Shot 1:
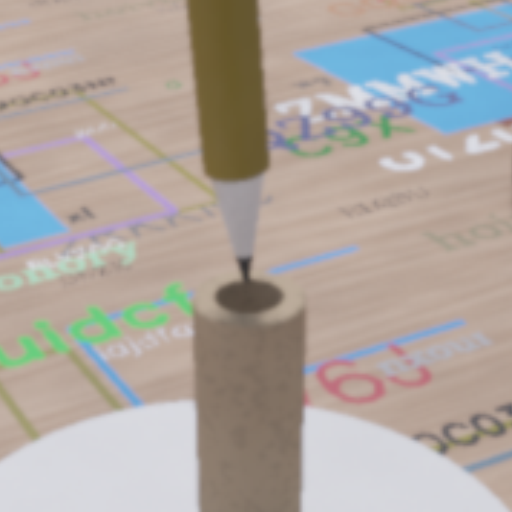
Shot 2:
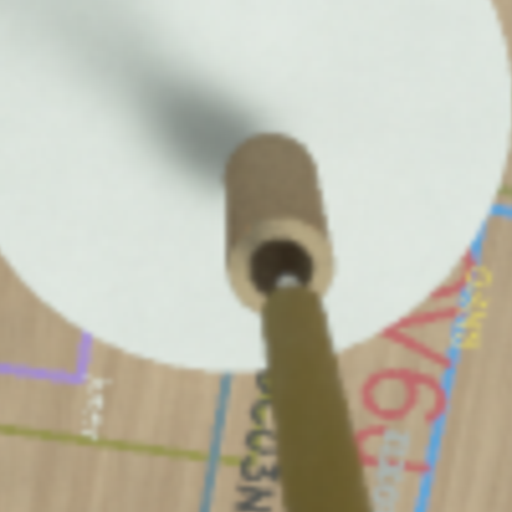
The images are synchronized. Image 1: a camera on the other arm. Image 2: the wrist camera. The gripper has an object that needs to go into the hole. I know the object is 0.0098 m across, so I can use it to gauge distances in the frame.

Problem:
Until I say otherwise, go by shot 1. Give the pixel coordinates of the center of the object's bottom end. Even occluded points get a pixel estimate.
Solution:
(246, 280)
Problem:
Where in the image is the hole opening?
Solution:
(248, 296)
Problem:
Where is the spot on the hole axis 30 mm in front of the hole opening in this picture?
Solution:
(247, 111)
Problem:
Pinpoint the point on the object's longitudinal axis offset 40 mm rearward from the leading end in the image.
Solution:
(224, 29)
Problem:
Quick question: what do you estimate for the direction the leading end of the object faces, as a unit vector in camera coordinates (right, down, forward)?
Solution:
[0.15, 0.83, 0.53]
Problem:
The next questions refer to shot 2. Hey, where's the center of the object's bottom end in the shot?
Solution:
(285, 275)
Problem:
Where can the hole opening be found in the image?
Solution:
(280, 269)
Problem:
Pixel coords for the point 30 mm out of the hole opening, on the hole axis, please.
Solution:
(289, 348)
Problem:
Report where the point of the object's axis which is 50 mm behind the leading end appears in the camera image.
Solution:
(307, 394)
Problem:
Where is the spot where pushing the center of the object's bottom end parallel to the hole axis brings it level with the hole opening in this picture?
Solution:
(284, 269)
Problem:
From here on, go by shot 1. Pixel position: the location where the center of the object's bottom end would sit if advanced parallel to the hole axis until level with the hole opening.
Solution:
(246, 294)
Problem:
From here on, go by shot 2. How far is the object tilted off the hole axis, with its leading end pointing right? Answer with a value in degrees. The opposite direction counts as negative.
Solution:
-1
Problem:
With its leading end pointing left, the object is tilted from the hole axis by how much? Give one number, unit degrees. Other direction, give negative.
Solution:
+1
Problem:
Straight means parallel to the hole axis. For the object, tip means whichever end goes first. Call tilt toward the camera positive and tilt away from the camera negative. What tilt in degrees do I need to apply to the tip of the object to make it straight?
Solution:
+4°
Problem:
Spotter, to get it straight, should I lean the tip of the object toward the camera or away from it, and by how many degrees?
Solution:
Toward the camera, 4°
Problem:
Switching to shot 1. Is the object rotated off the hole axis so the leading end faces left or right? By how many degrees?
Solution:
Right, 4°
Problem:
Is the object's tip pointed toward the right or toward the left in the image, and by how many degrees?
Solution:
Toward the right, 4°
